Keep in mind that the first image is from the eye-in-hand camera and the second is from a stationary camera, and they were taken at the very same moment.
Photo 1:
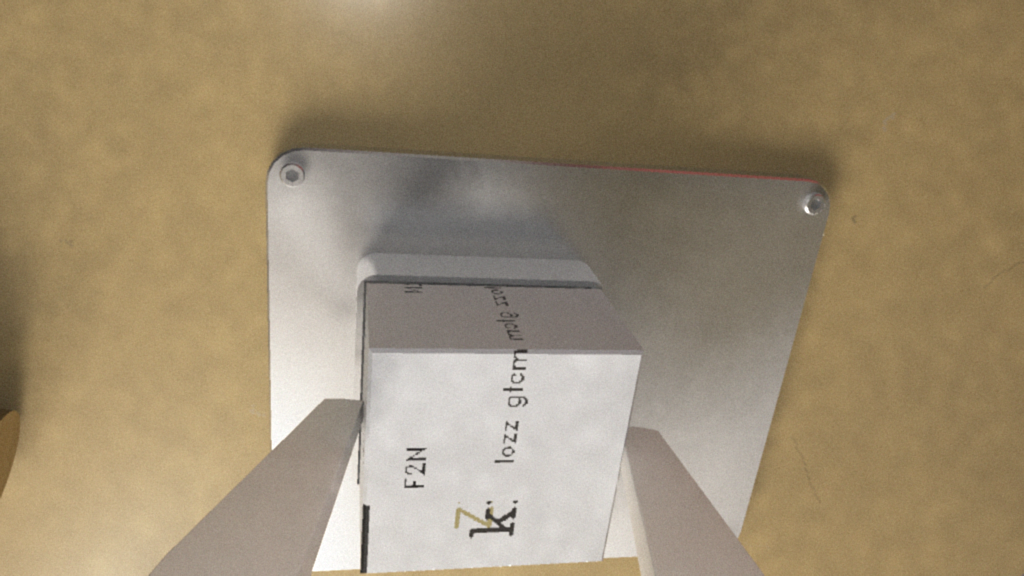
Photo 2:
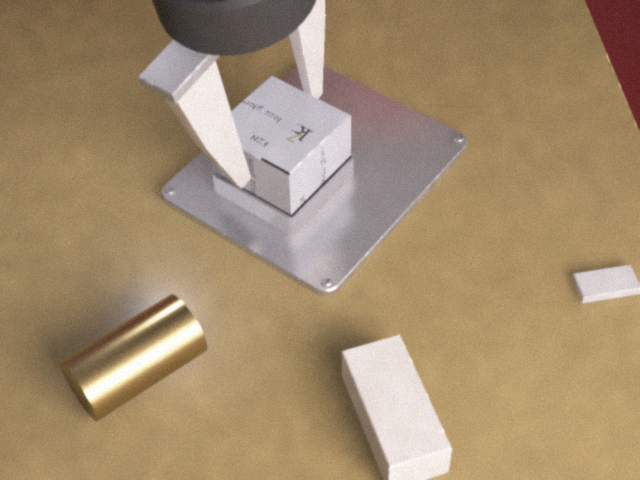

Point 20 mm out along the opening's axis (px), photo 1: (489, 440)
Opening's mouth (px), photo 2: (283, 164)
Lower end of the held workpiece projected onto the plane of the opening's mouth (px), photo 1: (476, 386)
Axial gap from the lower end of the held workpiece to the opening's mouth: 0.4 mm
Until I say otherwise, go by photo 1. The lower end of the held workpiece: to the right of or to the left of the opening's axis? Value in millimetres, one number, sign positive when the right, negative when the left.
0.1
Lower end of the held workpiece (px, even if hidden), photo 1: (476, 387)
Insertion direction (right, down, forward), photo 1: [-0.17, -0.40, 0.90]
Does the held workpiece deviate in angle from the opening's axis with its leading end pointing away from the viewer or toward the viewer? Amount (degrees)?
0 degrees
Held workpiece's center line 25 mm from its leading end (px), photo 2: (280, 128)
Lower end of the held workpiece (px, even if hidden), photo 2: (282, 163)
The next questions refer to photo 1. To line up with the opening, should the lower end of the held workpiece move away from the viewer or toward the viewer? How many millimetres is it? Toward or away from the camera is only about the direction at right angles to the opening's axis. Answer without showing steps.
Away, 0.5 mm
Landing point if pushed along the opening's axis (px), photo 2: (282, 164)
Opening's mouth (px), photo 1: (476, 388)
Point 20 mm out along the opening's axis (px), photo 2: (281, 136)
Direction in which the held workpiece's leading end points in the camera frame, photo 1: [-0.18, -0.40, 0.90]
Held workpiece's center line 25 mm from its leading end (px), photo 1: (494, 454)
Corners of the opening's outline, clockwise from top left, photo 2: (212, 173), (275, 115), (352, 156), (292, 217)
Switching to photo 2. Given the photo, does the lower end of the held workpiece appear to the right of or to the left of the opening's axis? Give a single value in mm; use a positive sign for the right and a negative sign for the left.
-0.4
